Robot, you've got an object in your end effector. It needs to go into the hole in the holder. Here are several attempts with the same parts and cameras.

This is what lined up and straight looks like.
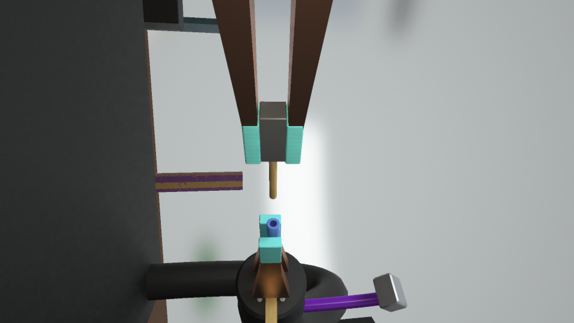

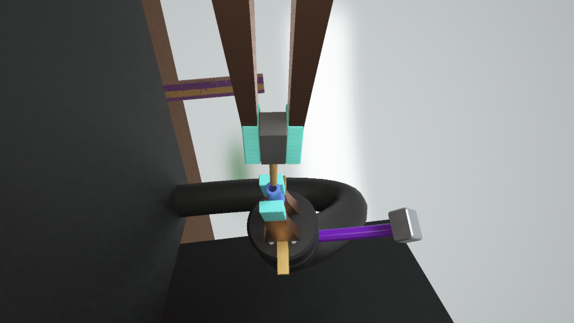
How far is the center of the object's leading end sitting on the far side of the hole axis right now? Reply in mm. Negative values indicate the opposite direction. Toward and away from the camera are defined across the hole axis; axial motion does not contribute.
+2
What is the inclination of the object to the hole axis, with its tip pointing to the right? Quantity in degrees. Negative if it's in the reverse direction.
-6
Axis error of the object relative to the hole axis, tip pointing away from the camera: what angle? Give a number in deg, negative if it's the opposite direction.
-2
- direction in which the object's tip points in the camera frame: [-0.03, 0.43, 0.90]

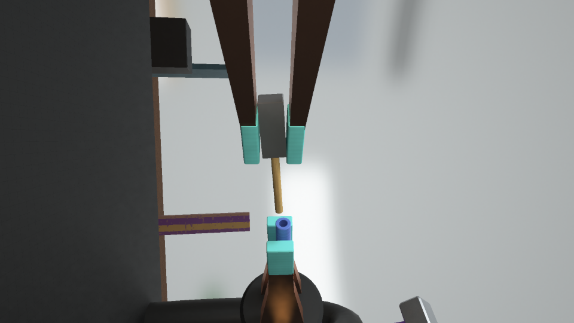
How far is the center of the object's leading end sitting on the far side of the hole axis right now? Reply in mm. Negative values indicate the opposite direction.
+4
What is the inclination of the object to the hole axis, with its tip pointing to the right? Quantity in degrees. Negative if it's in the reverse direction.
+2
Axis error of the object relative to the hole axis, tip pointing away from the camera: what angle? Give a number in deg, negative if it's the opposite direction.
-12
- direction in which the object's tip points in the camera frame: [0.05, 0.86, 0.52]

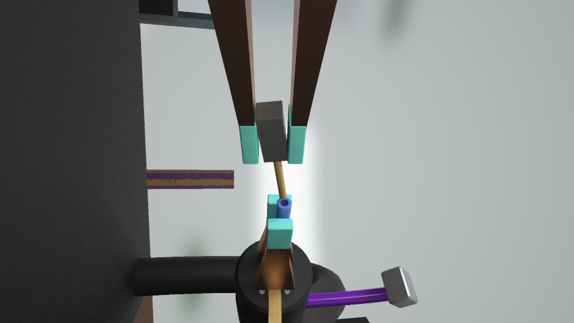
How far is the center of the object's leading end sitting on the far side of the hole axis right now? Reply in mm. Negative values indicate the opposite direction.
+3
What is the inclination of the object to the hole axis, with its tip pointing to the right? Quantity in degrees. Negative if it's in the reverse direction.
+9
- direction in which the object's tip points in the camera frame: [0.08, 0.64, 0.76]

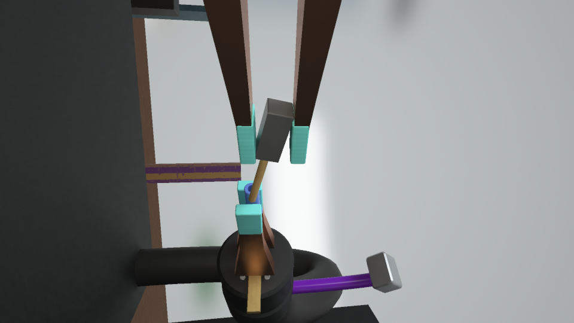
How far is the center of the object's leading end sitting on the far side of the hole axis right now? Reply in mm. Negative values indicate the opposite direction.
-9
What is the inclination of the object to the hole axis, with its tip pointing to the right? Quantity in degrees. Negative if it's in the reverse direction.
-14
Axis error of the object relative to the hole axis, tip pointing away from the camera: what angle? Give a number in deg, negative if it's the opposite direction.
-5
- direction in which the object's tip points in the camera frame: [-0.27, 0.69, 0.68]

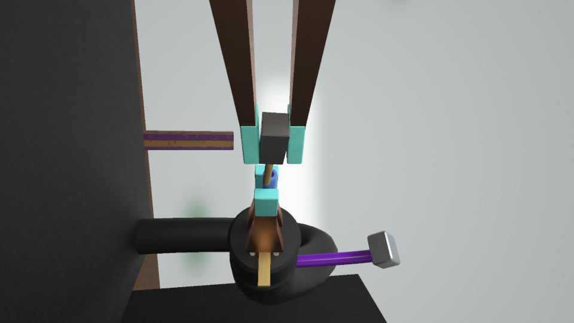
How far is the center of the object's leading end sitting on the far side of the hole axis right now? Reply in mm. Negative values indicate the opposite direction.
-7
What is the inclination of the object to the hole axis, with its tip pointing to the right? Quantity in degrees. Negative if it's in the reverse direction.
-3
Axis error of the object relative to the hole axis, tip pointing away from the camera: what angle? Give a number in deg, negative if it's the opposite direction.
+8
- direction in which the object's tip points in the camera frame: [-0.12, 0.42, 0.90]

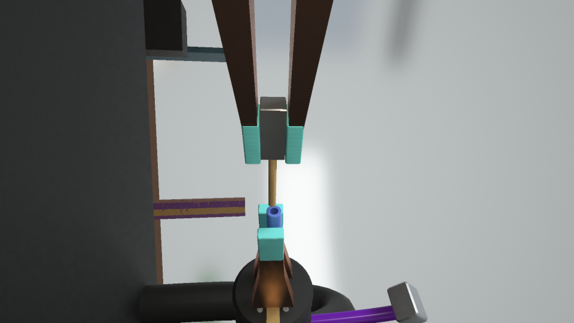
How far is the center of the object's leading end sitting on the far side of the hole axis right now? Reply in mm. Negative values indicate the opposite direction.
+2
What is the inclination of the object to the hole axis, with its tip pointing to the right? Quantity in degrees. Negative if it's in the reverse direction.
-1
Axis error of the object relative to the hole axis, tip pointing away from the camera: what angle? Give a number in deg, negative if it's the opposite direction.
-4
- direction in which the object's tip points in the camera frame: [-0.04, 0.76, 0.65]

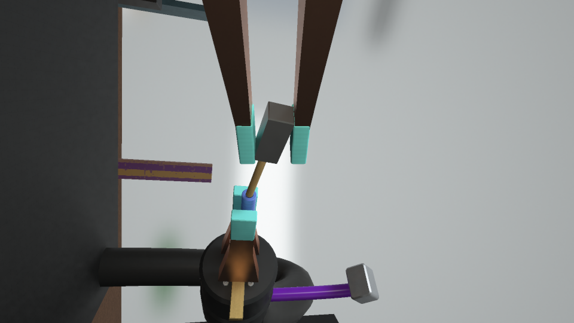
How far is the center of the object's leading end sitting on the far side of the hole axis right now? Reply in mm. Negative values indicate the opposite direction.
-2
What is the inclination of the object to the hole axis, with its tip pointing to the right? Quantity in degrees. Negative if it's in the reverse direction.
-9
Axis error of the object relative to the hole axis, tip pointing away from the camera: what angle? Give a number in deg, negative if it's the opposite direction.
0
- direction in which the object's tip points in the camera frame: [-0.30, 0.61, 0.74]
